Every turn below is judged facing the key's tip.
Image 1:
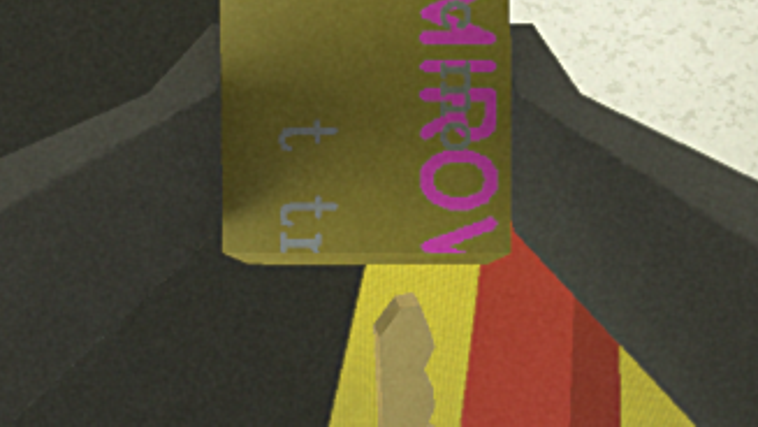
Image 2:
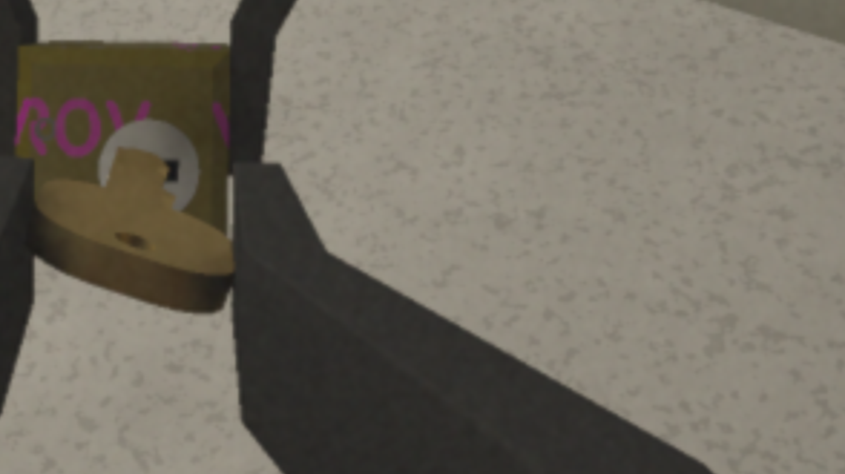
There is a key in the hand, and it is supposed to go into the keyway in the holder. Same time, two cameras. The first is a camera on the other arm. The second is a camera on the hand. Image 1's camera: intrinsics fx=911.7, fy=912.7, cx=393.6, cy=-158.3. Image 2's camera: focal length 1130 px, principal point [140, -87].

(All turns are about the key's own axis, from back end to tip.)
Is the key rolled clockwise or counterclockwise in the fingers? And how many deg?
counterclockwise, 16.9°
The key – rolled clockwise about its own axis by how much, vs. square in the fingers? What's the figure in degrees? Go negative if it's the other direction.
-16.9
